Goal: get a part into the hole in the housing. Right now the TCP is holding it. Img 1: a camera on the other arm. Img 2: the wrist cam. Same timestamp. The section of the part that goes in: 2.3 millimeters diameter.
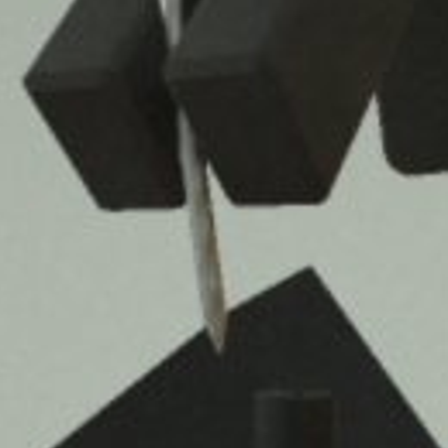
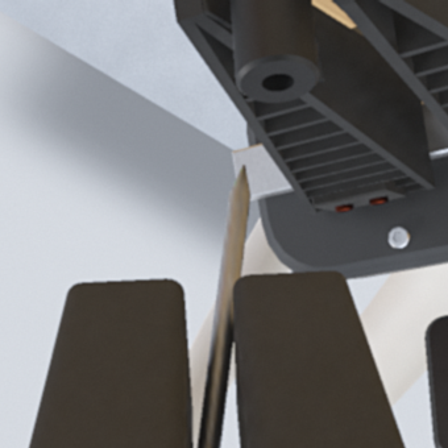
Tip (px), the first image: (220, 353)
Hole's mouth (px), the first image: (295, 393)
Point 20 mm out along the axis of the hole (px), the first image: (297, 190)
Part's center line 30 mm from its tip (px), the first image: (176, 37)
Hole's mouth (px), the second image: (278, 82)
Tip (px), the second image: (243, 165)
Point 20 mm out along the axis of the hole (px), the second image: (294, 278)
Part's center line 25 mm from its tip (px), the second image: (215, 396)
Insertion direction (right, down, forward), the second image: [-0.07, -0.96, 0.27]
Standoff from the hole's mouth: 4 mm
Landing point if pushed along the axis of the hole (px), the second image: (241, 130)
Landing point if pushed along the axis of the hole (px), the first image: (219, 397)
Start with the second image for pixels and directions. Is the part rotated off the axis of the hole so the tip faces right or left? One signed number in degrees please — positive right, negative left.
+10
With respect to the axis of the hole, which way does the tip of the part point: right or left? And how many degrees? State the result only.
Right, 10 degrees
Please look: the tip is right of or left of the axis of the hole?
Left
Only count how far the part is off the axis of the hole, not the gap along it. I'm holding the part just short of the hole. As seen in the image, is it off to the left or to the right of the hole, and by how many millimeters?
To the left, 4 mm
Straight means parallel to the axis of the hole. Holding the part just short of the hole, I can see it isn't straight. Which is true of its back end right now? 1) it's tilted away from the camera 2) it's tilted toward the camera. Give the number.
2
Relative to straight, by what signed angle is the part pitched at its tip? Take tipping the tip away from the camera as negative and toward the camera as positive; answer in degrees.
-2°
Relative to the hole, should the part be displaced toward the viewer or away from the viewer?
Toward the viewer
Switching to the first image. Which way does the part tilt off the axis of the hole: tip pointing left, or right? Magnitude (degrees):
Right, 8 degrees
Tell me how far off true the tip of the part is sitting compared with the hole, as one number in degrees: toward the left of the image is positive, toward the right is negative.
-8°
